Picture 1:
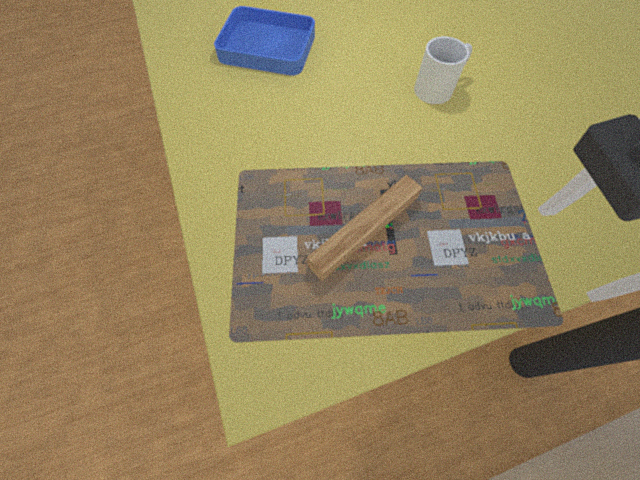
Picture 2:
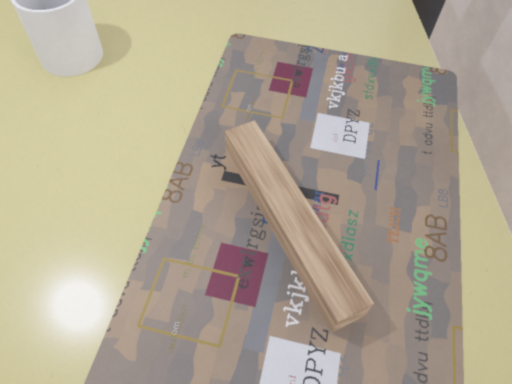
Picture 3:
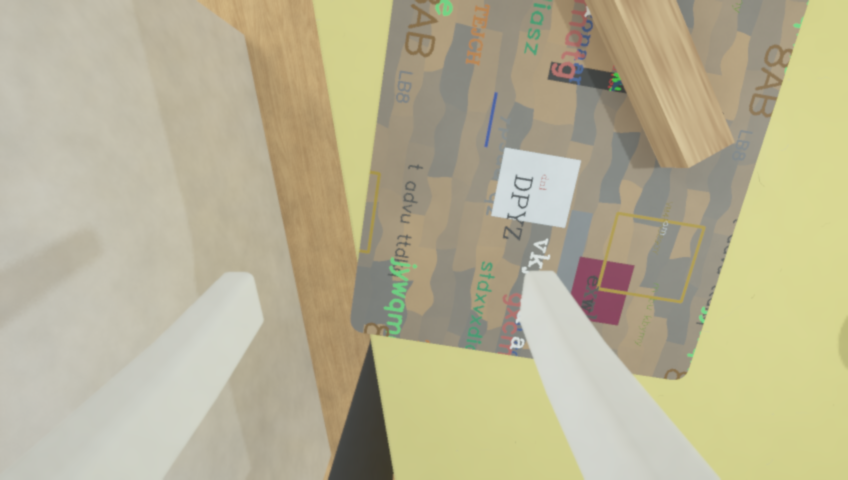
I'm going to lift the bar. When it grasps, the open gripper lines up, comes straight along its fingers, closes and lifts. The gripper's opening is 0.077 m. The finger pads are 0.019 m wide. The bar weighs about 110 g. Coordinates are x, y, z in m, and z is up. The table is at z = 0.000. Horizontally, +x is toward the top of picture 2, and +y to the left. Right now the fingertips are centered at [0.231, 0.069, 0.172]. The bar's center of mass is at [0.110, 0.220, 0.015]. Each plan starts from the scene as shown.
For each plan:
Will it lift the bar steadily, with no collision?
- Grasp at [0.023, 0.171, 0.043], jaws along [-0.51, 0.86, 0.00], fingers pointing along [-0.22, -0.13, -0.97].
No.
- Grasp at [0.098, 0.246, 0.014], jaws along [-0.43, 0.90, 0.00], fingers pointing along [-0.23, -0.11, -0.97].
No.
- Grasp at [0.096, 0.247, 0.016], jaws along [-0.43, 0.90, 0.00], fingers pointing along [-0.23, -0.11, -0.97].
No.
